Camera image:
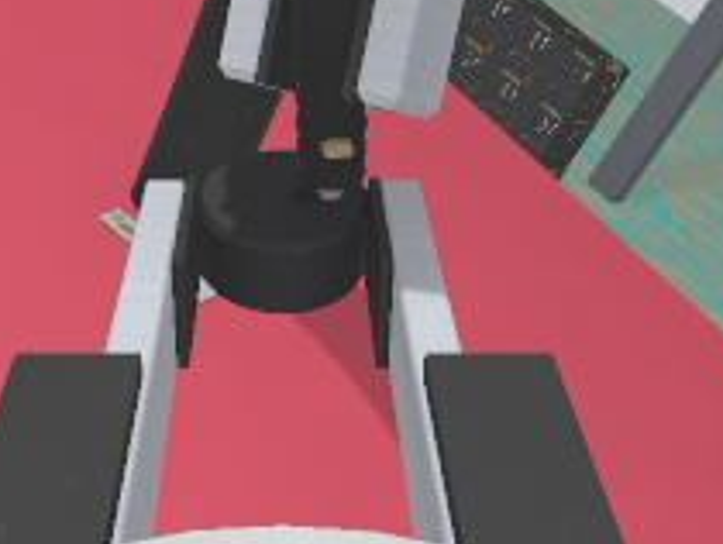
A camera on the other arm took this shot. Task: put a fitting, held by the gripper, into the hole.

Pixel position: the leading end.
(330, 194)

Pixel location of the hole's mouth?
(306, 194)

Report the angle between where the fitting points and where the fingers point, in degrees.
33°

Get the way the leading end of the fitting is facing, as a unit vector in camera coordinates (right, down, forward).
[0.03, 0.78, 0.63]

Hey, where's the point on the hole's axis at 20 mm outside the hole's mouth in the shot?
(309, 104)

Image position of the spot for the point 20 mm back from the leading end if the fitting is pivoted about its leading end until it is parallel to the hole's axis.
(335, 102)

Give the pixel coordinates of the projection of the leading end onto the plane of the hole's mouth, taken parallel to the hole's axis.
(330, 201)

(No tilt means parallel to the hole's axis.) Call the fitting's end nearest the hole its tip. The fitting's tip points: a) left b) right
b

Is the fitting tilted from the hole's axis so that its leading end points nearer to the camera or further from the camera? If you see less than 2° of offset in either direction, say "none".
none
